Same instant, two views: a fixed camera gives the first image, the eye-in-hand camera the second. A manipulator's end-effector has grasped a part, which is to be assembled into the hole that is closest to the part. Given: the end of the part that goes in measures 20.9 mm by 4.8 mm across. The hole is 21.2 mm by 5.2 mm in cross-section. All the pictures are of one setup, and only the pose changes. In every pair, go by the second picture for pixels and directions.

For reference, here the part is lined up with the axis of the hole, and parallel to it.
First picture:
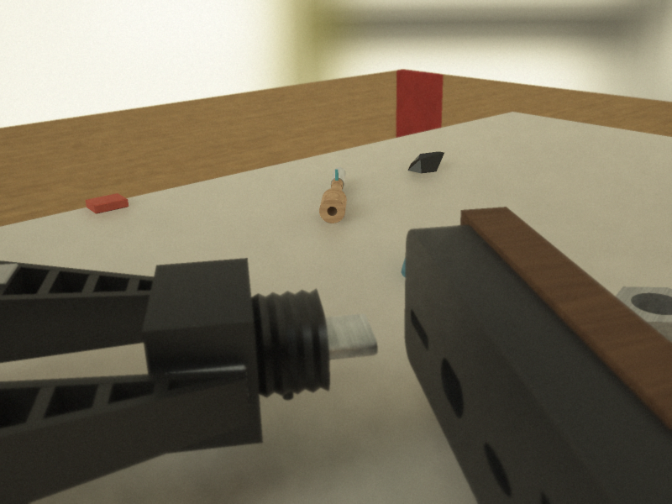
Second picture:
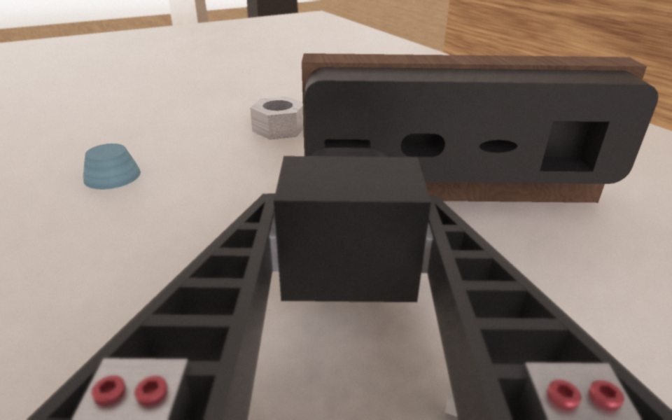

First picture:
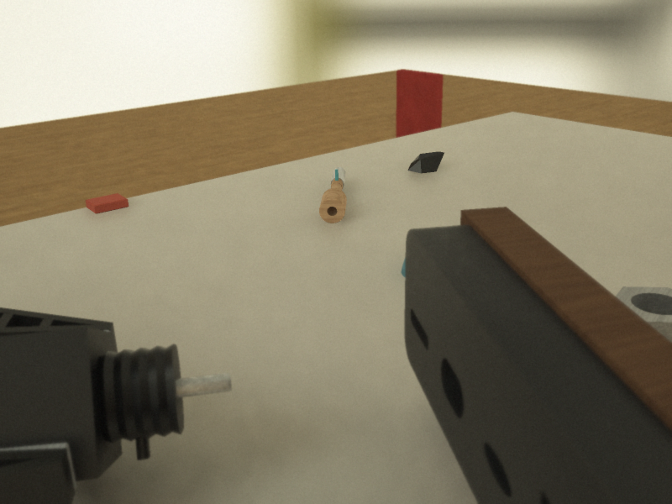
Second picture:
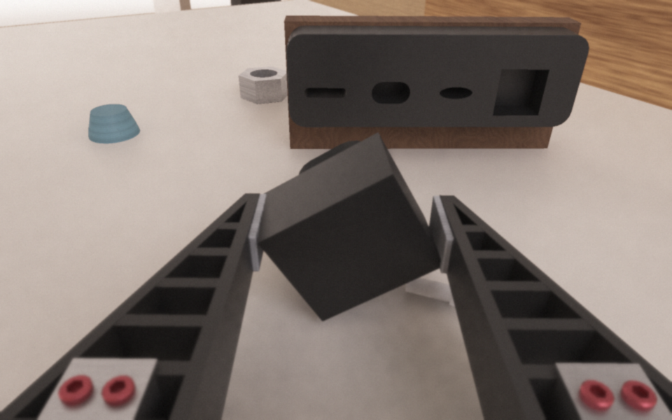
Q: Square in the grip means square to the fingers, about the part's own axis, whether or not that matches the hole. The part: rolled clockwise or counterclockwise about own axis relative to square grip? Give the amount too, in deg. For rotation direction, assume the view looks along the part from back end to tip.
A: Counterclockwise, 30 degrees
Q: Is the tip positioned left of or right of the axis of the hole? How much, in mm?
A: Right, 4.9 mm
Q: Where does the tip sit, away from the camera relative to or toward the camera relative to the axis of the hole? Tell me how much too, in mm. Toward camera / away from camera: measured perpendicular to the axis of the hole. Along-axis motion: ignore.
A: Away, 8.9 mm
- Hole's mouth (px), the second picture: (325, 92)
